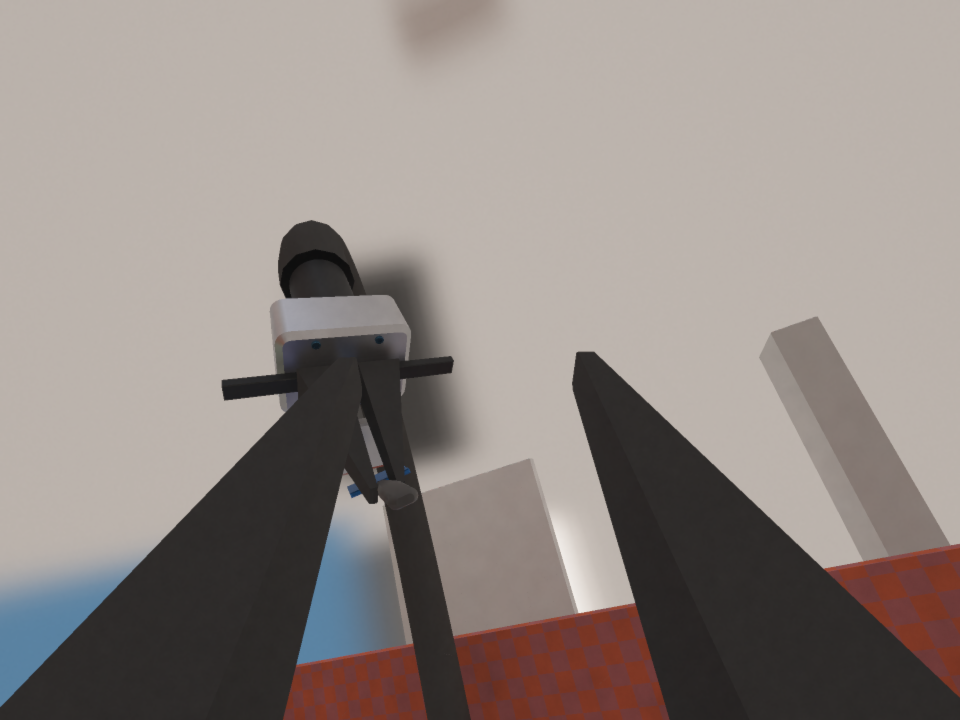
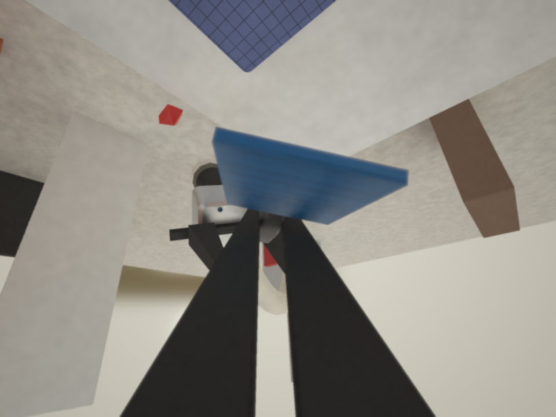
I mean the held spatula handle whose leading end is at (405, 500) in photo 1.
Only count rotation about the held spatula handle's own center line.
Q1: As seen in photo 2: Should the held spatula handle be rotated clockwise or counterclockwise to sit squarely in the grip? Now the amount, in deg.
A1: counterclockwise, 12°
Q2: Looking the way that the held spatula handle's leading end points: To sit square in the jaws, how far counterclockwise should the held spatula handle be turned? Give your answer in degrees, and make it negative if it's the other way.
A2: 12
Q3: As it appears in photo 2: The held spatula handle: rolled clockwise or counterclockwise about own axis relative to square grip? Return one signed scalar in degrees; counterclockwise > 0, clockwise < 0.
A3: -12
